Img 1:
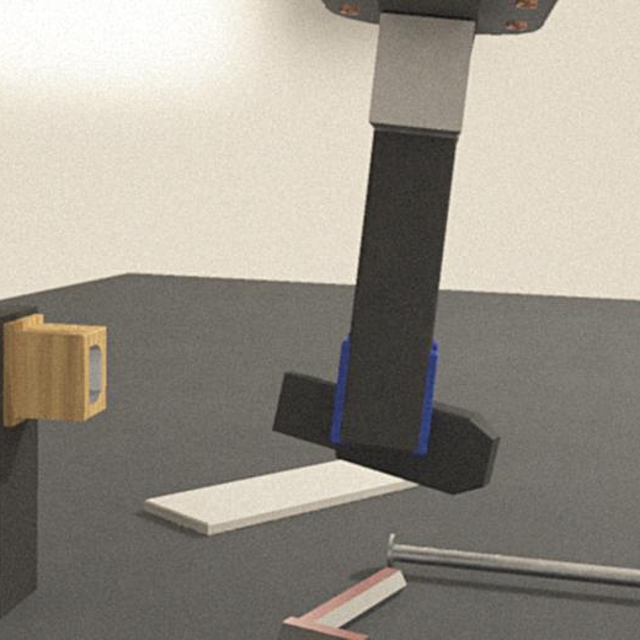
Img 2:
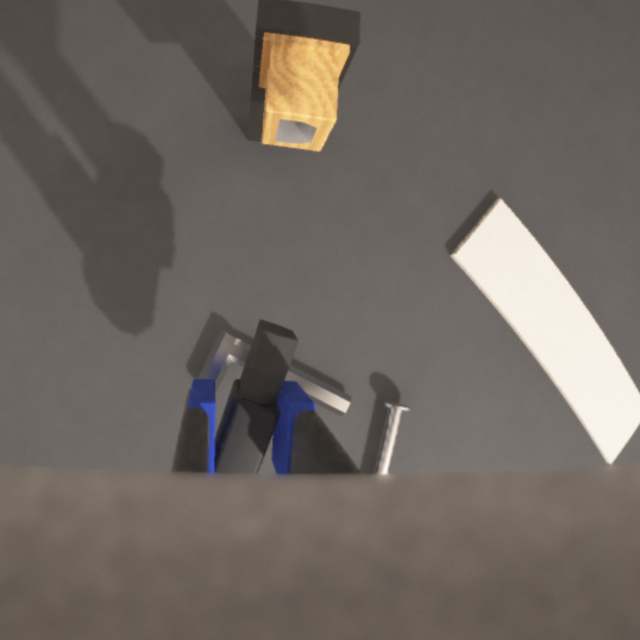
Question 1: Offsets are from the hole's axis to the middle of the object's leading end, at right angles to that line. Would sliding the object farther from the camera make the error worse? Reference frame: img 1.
Yes

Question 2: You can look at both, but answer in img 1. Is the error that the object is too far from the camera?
Yes

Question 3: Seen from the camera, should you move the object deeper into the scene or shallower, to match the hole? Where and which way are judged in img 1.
Shallower

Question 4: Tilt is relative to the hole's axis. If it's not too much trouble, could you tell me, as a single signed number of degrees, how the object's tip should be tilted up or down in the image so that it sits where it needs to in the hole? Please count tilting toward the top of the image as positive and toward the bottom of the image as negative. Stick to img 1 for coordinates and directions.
-12.1°

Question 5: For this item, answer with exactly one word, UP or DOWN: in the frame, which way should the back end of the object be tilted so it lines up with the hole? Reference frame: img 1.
UP

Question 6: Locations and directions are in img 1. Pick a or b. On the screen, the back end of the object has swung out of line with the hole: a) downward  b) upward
a

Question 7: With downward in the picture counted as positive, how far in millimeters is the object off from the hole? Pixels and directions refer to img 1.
+3.5 mm

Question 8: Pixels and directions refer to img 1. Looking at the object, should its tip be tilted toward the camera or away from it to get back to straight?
toward

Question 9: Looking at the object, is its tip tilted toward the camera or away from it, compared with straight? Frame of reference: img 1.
away

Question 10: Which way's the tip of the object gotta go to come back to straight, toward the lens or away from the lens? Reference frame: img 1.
Toward

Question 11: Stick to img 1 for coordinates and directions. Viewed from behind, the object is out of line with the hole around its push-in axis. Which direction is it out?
Clockwise

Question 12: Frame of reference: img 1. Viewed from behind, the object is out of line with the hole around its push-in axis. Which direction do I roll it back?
Counterclockwise

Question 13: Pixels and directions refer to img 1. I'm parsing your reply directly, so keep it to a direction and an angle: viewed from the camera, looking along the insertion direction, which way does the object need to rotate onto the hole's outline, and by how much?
counterclockwise 2.7°
